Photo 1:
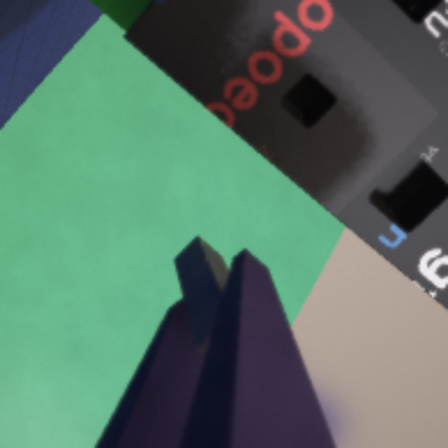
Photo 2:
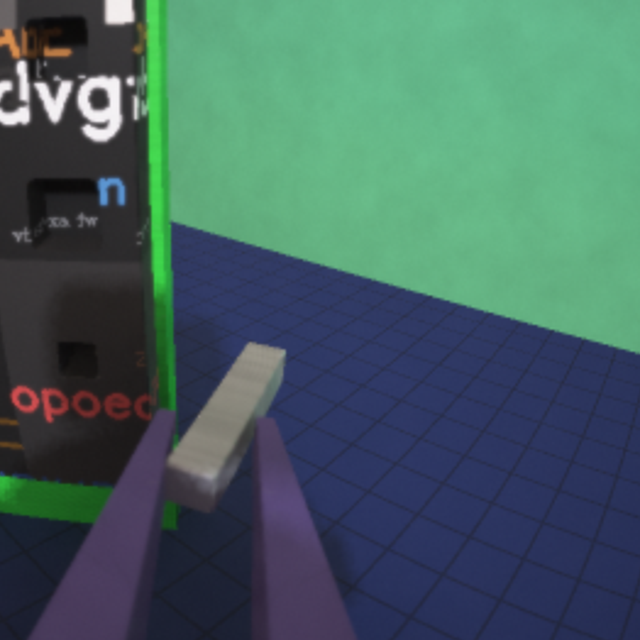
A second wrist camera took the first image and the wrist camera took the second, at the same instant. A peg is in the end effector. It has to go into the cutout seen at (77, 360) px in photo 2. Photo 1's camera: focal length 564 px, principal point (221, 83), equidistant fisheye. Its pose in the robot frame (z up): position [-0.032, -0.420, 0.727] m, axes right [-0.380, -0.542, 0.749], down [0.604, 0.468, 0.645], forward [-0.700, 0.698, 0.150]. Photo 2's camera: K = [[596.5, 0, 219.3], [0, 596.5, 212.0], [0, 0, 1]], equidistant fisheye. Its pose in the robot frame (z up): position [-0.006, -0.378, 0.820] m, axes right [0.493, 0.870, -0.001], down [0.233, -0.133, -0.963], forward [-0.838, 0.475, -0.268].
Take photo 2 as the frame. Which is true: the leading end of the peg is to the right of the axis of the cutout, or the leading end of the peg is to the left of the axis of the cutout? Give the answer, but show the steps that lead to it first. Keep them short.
Tip at (265, 362), cutout at (77, 360)
Gap along the axis ≈ 6.5 mm
Pushed straight in, it lands at (264, 345)
Its miss has a component of 179.2 px right
Scale that way ≈ 5.0 px/mm
Offset = 179.2 / 5.0 = 35.8 mm
=> Right
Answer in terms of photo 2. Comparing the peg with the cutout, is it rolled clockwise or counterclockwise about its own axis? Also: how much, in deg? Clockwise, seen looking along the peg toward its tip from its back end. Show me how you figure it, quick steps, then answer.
Across its tip, its midline runs from (246, 357) to (284, 366)
Matched to the cutout, that would run from (246, 359) to (284, 365)
So it's rolled about 4° clockwise
=> 4° clockwise
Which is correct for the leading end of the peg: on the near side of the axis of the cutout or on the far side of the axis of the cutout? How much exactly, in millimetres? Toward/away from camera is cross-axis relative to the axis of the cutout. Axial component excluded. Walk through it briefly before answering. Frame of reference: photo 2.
Photo 2: tip at (265, 362), cutout at (77, 360)
Photo 1: tip at (197, 258), cutout at (308, 101)
Let g be the gap along the axis, d the offset away from photo 2's camera, and s the offset to the right in photo 2
s ≈ 35.8 mm
In photo 2 it looks -15.1 mm out along the axis: 0.55 g + 0.8 d - 0.21 s = -15.1
In photo 1 it looks 22.5 mm out along the axis: 0.32 g - 0.92 d + 0.22 s = 22.5
Solving: g = 6.2 mm, d = -13.7 mm
=> 13.7 mm to the near side
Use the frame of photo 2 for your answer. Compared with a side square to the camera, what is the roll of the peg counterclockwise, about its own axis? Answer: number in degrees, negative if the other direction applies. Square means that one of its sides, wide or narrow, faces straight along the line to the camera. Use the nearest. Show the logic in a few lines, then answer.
Across its tip, its midline runs from (246, 357) to (284, 366)
Square to the camera, that would run from (248, 352) to (282, 371)
So it's rolled about 20° counterclockwise
=> 20
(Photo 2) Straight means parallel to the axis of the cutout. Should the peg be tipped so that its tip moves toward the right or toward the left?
Its tip should move toward the left.
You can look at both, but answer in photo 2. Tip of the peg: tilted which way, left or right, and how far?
17° to the right
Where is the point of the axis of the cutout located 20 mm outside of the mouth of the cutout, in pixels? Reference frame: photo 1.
(321, 138)
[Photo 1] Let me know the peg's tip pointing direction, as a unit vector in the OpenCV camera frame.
[-0.16, -0.04, 0.99]
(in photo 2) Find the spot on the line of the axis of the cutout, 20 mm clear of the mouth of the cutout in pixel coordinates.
(50, 415)
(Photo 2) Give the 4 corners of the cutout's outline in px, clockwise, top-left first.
(56, 341), (95, 343), (99, 379), (60, 376)
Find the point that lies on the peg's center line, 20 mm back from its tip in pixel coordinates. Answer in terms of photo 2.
(231, 420)
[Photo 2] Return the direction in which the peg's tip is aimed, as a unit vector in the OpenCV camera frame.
[0.34, -0.25, 0.91]
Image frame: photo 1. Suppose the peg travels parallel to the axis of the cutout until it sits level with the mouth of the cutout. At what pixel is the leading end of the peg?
(200, 241)
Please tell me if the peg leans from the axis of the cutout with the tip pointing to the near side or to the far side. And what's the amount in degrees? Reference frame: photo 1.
13° to the far side
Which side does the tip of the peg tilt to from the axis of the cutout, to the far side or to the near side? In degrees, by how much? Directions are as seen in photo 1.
13° to the far side
